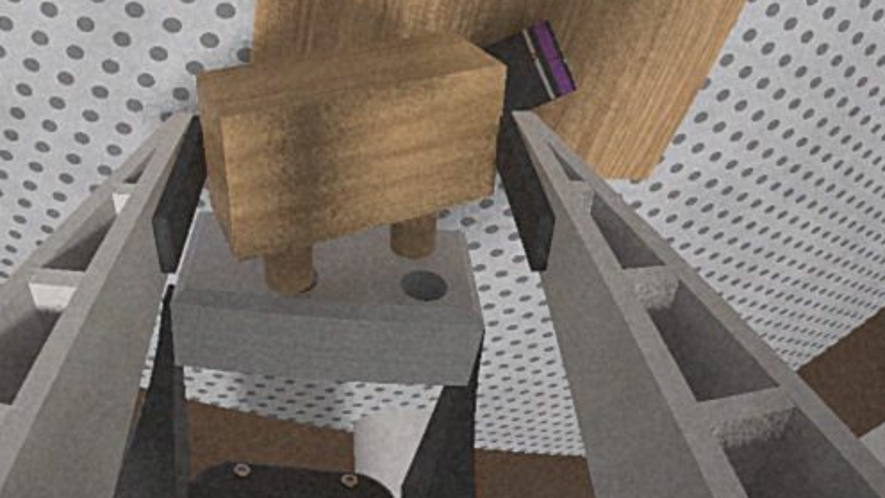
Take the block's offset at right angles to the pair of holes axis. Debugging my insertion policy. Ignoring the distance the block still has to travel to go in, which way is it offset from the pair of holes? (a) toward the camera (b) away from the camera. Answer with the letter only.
a

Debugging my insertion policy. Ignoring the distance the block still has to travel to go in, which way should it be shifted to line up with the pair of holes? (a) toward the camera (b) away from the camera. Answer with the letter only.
b

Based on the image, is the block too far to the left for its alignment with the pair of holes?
Yes

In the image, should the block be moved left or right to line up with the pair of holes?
Right

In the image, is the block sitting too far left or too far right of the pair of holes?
Left

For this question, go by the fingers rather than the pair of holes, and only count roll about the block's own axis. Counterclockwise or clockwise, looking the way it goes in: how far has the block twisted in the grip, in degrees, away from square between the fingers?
counterclockwise, 23 degrees

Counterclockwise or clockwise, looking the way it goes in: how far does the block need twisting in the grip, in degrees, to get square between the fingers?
clockwise, 23 degrees

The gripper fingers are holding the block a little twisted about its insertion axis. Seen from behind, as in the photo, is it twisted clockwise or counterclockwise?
Counterclockwise

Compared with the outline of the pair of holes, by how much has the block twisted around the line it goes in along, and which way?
Anticlockwise, 23°.

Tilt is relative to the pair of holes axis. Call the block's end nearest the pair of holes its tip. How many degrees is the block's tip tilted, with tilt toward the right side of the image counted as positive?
6°

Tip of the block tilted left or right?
Right
